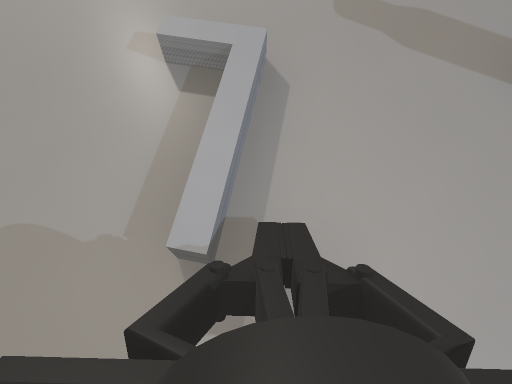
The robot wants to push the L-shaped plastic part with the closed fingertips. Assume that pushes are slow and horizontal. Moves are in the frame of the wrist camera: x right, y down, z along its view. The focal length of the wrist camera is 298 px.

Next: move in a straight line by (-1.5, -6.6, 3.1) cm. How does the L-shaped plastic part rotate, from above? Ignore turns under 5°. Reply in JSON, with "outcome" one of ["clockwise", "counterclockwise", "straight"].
{"outcome": "straight"}

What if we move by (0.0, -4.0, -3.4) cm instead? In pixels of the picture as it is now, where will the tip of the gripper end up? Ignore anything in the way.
(290, 122)
